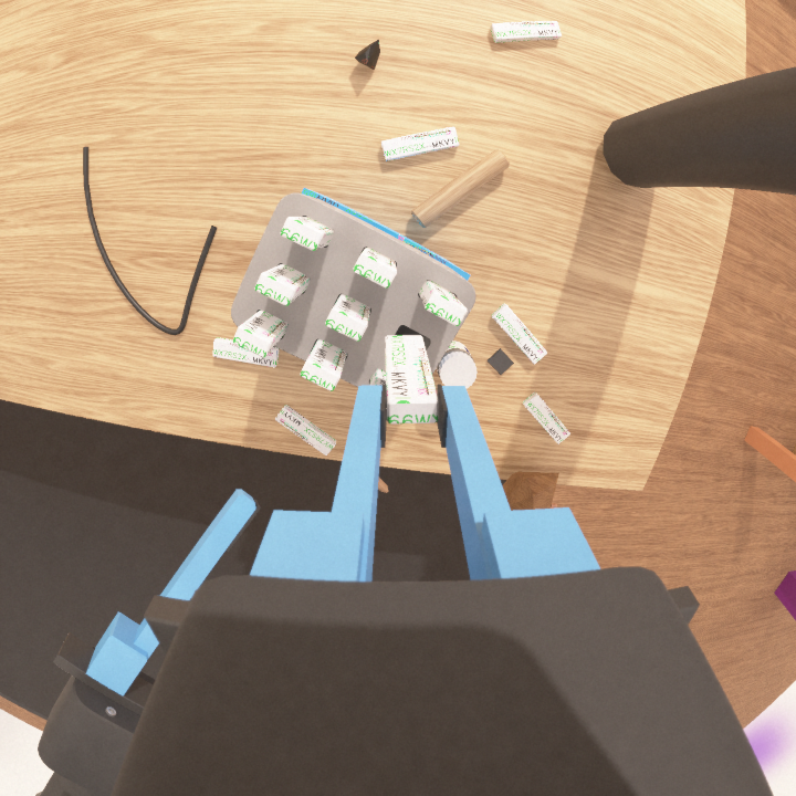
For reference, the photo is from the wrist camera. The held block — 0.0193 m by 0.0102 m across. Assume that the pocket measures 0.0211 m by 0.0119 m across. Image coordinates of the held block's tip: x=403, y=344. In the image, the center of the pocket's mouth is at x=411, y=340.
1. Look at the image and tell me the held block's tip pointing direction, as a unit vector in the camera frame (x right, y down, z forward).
[-0.04, -0.48, 0.88]
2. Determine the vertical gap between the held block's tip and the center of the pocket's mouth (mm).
29.8
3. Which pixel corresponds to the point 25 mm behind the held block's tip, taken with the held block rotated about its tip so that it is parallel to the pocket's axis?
x=405, y=359
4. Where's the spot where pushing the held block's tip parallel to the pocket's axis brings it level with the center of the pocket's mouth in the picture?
x=401, y=330
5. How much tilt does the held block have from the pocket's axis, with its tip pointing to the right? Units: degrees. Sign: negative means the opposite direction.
-1
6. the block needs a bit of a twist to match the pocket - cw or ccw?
cw
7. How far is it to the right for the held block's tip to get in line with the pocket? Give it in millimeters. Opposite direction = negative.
6.0
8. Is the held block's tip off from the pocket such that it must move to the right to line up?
Yes
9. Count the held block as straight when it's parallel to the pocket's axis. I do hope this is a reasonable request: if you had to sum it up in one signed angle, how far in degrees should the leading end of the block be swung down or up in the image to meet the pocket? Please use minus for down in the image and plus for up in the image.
-6°
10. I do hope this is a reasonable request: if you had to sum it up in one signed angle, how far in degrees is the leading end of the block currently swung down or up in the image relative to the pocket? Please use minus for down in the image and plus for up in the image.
+6°
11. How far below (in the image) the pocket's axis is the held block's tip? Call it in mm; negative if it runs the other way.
-6.3
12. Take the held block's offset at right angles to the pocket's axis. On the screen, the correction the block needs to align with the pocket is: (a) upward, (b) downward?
(b) downward
